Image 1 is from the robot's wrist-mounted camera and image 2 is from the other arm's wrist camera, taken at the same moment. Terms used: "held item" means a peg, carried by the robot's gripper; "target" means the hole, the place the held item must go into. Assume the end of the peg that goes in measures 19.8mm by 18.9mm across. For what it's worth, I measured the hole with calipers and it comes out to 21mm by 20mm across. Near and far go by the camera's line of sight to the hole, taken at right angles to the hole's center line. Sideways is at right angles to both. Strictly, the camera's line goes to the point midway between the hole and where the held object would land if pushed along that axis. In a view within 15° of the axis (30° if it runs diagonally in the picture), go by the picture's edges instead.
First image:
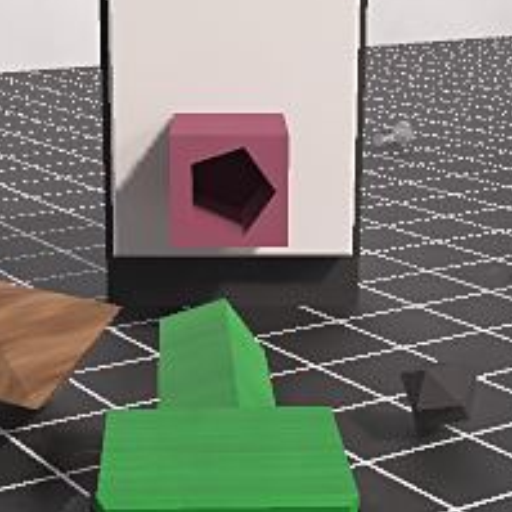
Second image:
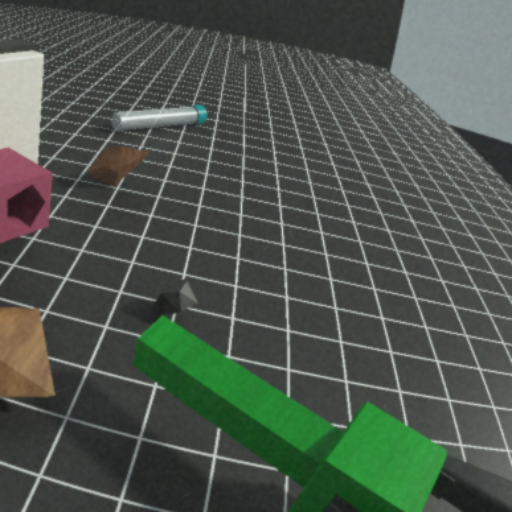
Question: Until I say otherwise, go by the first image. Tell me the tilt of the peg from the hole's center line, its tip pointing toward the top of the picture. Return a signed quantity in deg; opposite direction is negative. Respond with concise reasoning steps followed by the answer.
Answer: Tip at [206, 350]
50 mm back along its center line: [214, 451]
If it were straight, that would be at [203, 455]
The difference has a component of 3.4 px toward the top of the picture
At about 6.26 px/mm, that's 3.4 / 6.26 = 0.5 mm
Its back end leans asin(0.5 / 50) = 1° that way, so its tip points toward the bottom of the picture
So: -1

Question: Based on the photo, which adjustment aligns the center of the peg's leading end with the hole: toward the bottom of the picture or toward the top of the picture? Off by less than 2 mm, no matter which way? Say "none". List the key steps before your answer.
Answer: Tip at [206, 350], hole at [229, 192]
Gap along the axis ≈ 80.2 mm
Pushed straight in, it lands at [210, 245]
Its miss has a component of 53.4 px toward the bottom of the picture
Scale that way ≈ 4.19 px/mm
Offset = 53.4 / 4.19 = 12.7 mm
So: up
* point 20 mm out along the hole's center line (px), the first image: [229, 210]
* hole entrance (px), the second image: [24, 208]
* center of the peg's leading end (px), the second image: [151, 341]
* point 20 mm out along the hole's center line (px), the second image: [54, 228]
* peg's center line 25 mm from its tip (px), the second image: [209, 381]
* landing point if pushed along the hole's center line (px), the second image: [15, 236]

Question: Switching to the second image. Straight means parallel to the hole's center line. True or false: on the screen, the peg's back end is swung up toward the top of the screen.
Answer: True

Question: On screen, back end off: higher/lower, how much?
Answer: Higher, 2°

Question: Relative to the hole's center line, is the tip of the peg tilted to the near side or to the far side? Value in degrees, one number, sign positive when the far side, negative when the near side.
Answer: -1
